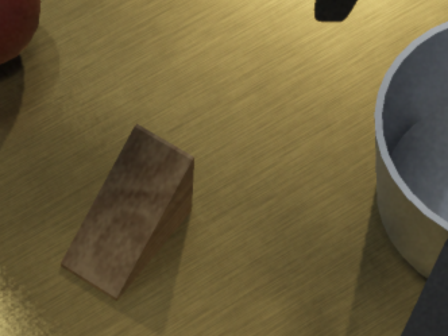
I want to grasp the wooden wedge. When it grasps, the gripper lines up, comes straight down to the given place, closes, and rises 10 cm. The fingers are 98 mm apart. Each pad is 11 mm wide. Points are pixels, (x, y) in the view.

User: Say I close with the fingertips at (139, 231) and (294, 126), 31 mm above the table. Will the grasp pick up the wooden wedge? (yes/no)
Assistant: no
